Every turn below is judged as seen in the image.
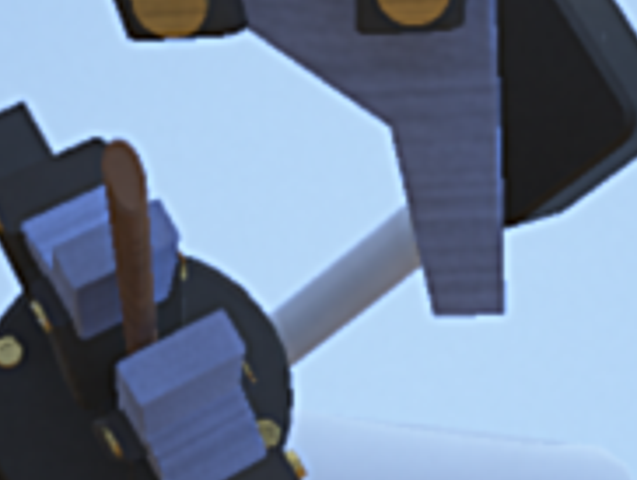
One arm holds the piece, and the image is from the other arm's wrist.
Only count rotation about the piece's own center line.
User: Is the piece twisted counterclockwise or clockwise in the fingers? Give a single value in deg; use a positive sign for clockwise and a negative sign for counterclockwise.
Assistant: 17
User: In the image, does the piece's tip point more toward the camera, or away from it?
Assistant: toward
